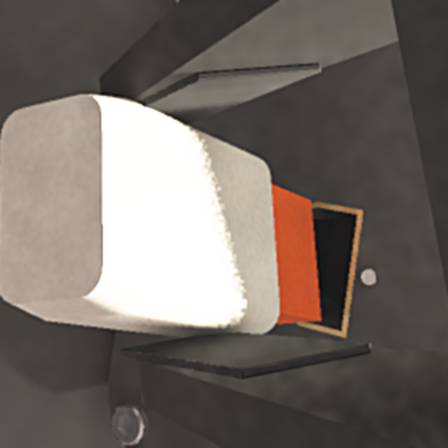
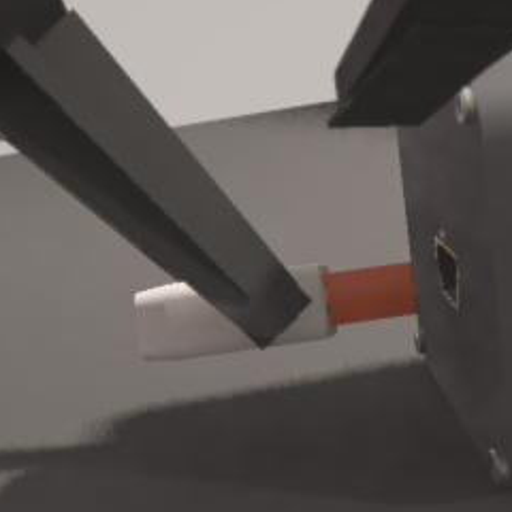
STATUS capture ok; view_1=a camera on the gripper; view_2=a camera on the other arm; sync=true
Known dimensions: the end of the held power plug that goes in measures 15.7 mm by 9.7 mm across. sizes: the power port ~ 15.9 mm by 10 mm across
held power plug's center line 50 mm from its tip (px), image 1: (52,198)
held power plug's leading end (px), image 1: (282,263)
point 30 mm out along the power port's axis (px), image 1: (209,273)
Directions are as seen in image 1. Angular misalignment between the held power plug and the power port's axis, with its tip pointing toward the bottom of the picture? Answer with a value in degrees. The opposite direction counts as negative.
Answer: 9
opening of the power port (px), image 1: (315,265)
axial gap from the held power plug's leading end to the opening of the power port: 7 mm
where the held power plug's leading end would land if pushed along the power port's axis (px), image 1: (303,262)
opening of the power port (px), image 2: (447,273)
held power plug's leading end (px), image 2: (414,288)
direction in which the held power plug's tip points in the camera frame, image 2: [0.99, -0.14, -0.01]
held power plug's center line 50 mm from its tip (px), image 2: (154,325)
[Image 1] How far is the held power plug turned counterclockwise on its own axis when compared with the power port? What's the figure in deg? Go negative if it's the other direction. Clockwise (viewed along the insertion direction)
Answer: 17
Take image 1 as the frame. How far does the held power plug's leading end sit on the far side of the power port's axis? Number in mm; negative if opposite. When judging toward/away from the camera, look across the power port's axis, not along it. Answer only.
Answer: 2
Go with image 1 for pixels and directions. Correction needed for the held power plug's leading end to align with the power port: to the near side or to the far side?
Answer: near side
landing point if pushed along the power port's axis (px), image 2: (448,282)
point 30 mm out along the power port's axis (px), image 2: (291,297)
